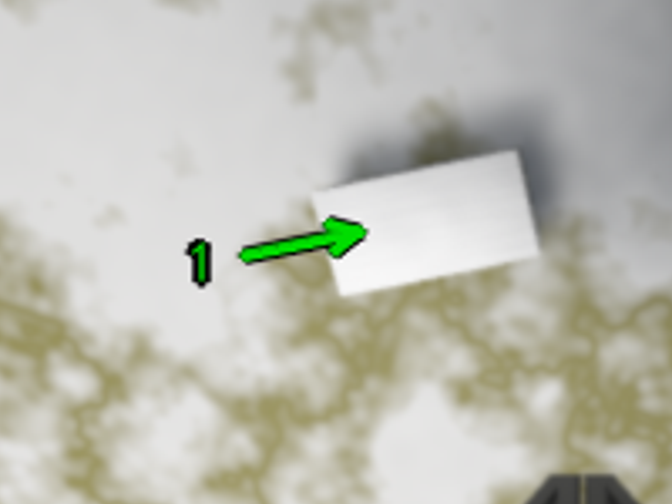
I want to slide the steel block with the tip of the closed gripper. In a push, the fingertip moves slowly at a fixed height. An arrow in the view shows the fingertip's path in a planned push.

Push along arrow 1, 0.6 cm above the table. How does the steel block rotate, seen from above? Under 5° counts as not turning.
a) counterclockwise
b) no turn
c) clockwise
b
